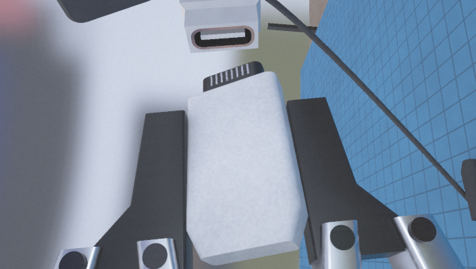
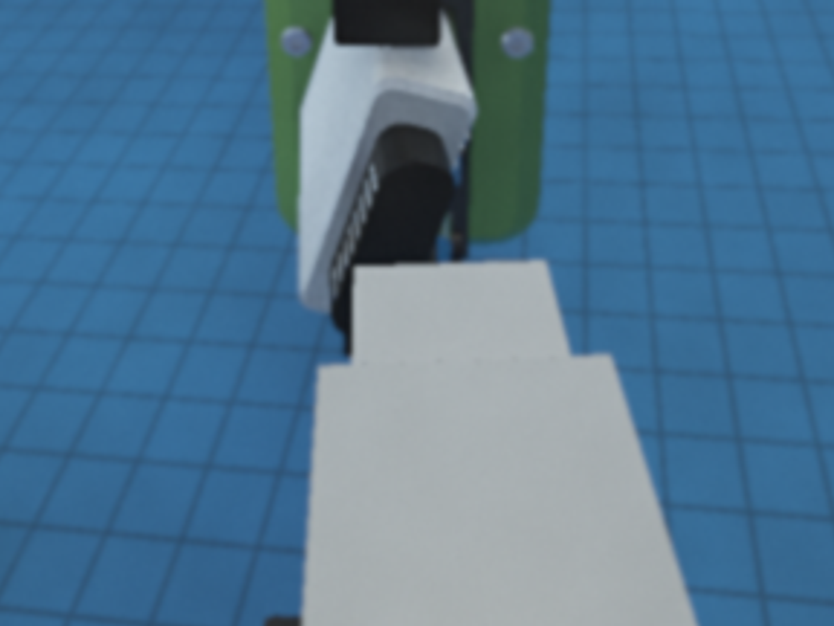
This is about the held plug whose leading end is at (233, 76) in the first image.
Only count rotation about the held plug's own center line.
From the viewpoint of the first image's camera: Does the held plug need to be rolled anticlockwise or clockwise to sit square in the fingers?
Clockwise
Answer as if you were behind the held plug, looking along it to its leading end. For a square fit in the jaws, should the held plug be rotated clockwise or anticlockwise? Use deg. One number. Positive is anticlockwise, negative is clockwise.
-19
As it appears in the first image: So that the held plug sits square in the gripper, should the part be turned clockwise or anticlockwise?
Clockwise
